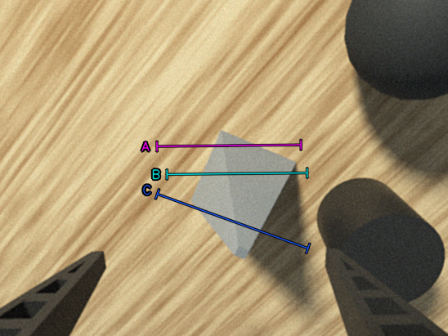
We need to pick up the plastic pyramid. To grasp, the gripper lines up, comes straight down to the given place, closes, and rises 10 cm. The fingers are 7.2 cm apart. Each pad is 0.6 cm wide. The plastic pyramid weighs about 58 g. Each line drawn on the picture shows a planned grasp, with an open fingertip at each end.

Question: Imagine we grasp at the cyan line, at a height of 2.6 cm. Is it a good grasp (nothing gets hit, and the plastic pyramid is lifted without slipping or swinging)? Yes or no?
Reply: No
